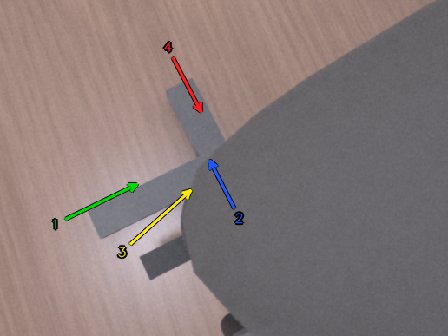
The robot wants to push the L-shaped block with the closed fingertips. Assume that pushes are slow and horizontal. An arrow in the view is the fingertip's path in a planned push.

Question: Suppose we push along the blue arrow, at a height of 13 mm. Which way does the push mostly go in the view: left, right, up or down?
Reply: up

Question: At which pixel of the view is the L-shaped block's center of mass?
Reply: (175, 166)

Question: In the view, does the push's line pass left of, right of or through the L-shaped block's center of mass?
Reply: Right of it

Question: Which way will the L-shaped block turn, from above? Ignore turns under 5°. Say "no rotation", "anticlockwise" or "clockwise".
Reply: anticlockwise
